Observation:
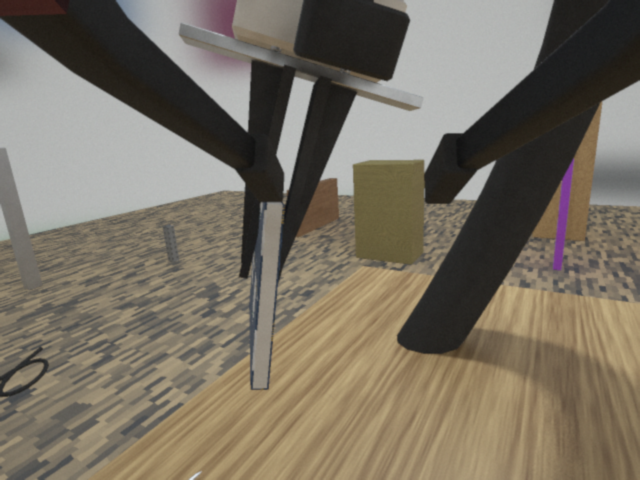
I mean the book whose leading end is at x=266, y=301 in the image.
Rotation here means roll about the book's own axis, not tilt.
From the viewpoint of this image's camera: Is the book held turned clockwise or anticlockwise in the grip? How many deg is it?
Anticlockwise, 8 degrees

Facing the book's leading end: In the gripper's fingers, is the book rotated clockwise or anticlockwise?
Anticlockwise
